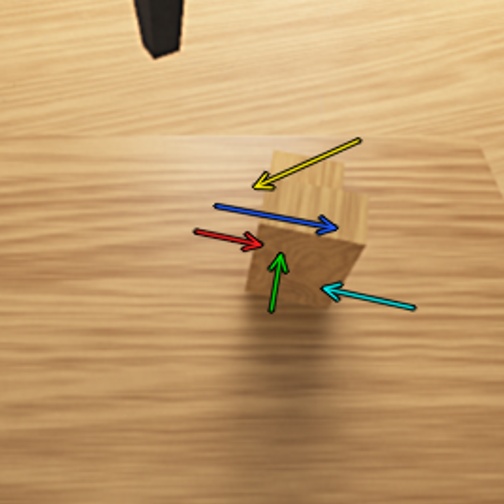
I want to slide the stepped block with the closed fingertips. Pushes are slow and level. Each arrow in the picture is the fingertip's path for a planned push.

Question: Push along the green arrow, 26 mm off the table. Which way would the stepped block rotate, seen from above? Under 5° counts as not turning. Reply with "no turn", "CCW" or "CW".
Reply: CW
